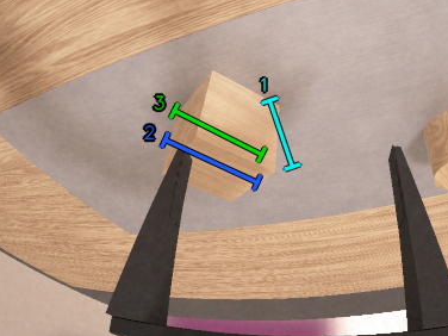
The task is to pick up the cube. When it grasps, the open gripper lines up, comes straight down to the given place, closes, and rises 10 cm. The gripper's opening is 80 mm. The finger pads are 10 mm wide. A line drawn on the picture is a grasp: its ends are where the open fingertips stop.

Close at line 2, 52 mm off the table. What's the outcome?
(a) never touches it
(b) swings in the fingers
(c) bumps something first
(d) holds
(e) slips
d
